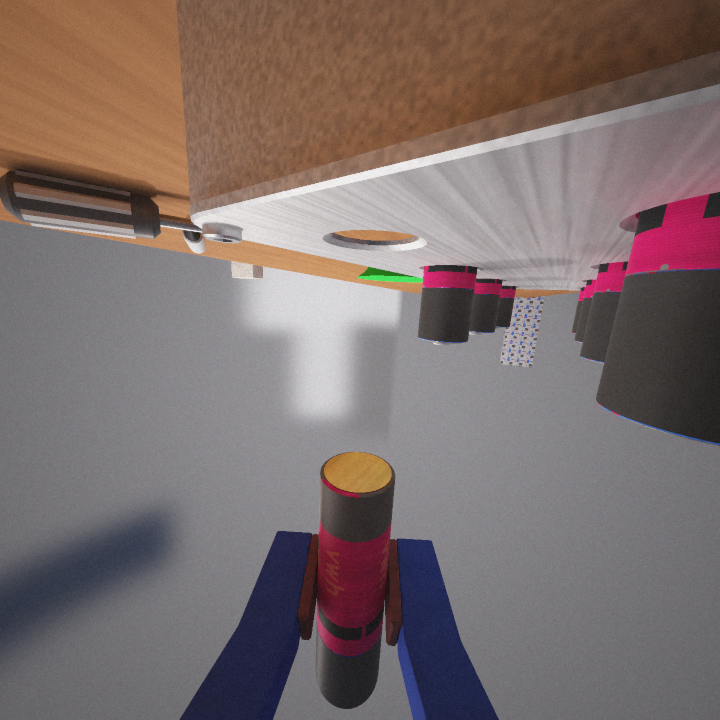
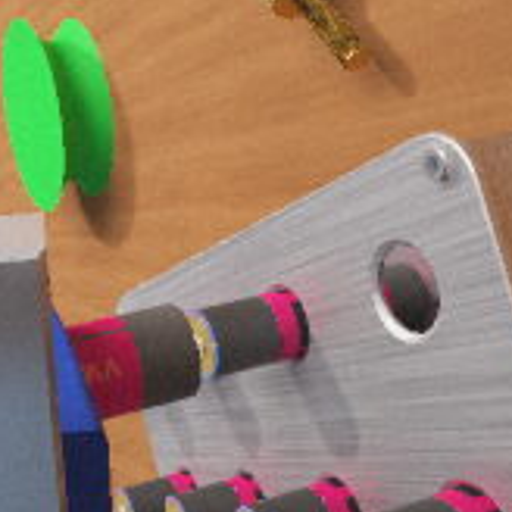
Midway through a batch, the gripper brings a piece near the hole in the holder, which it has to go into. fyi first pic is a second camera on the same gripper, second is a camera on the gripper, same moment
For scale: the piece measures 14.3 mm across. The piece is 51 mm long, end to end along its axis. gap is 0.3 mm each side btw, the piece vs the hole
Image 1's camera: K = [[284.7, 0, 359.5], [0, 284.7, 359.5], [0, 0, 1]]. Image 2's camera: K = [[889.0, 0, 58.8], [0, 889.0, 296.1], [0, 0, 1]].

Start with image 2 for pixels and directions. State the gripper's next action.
Move the piece 0.6 mm up in the image and 2.1 mm away from the camera. Then push it straight in.
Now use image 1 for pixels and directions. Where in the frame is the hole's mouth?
[374, 242]
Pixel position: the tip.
[357, 470]
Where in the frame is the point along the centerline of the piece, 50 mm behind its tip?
[347, 666]
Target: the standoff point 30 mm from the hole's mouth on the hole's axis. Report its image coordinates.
[364, 410]
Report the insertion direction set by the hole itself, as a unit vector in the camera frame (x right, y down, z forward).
[0.05, -0.98, -0.21]
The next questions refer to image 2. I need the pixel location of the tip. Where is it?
[180, 349]
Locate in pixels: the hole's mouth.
[403, 291]
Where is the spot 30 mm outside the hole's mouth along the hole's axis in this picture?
[240, 331]
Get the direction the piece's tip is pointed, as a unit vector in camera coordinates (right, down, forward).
[0.94, -0.21, 0.27]
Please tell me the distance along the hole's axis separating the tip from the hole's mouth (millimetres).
41.2 mm
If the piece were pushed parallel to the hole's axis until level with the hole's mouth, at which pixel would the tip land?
[412, 292]
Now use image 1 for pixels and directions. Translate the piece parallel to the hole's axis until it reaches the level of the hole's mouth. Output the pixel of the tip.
[370, 239]
